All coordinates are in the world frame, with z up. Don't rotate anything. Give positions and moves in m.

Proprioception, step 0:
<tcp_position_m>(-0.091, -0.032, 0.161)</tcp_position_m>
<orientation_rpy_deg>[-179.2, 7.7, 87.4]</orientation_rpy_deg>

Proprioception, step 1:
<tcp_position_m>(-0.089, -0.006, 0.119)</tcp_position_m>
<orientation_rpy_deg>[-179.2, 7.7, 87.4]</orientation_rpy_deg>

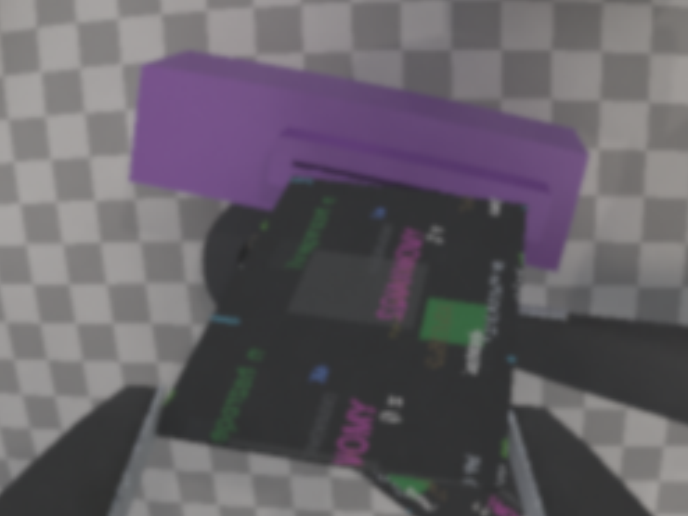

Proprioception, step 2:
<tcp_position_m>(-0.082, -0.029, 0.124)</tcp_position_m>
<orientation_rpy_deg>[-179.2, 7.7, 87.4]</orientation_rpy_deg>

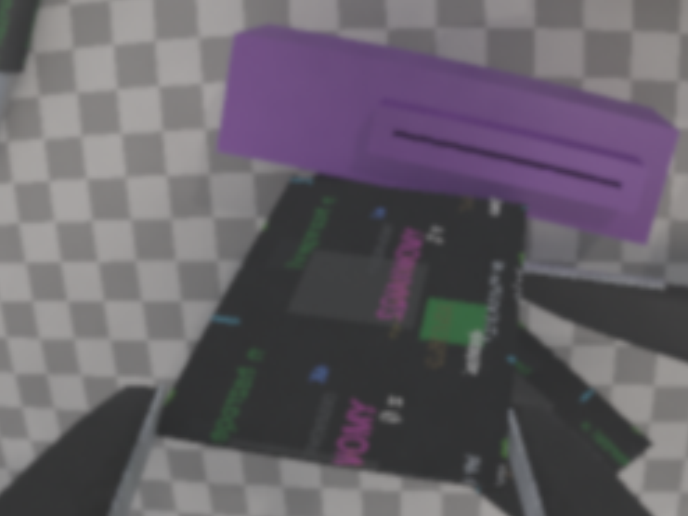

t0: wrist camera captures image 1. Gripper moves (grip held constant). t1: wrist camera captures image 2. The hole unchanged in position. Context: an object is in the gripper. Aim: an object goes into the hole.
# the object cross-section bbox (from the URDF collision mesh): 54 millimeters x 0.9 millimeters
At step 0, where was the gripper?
(-0.091, -0.032, 0.161)
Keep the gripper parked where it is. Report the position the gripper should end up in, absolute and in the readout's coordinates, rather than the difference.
(-0.082, -0.029, 0.124)
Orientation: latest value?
[-179.2, 7.7, 87.4]
